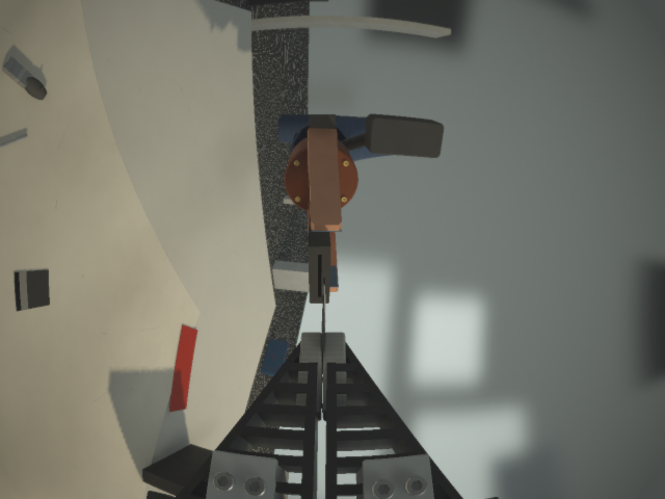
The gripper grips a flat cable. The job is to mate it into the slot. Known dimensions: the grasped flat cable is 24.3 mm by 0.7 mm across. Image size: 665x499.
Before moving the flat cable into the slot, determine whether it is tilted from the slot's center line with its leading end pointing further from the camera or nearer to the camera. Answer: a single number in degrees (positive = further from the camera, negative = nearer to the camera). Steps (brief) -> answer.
Leading end at (324, 301)
20 mm back along its center line: (323, 338)
If it were straight, that would be at (326, 338)
The difference has a component of 0.2 px nearer to the camera
At about 1.75 px/mm, that's 0.2 / 1.75 = 0.1 mm
Its tail end leans asin(0.1 / 20) = 0° that way
So: 0
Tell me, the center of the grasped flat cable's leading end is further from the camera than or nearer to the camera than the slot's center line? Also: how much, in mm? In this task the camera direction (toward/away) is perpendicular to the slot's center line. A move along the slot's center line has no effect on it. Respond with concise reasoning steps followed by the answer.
Leading end at (324, 301), slot at (319, 277)
Gap along the axis ≈ 19.1 mm
Pushed straight in, it lands at (323, 273)
Its miss has a component of 4.0 px nearer to the camera
Scale that way ≈ 1.7 px/mm
Offset = 4.0 / 1.7 = 2.4 mm
So: nearer, 2.4 mm
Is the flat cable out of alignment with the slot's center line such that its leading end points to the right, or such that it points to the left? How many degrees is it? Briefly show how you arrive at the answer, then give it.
Leading end at (324, 301)
20 mm back along its center line: (323, 338)
If it were straight, that would be at (326, 338)
The difference has a component of 3.0 px to the left
At about 2.78 px/mm, that's 3.0 / 2.78 = 1.1 mm
Its tail end leans asin(1.1 / 20) = 3° that way, so its leading end points to the right
So: right, 3°
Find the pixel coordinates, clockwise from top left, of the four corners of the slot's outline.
(317, 254), (321, 254), (321, 297), (317, 297)
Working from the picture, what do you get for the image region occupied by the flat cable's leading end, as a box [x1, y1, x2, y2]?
[323, 278, 326, 320]
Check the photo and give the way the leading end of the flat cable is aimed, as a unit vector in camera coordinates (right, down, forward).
[0.00, -0.53, 0.85]
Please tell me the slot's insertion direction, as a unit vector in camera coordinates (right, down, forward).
[-0.05, -0.54, 0.84]
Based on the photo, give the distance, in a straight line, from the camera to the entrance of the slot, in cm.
13.5 cm
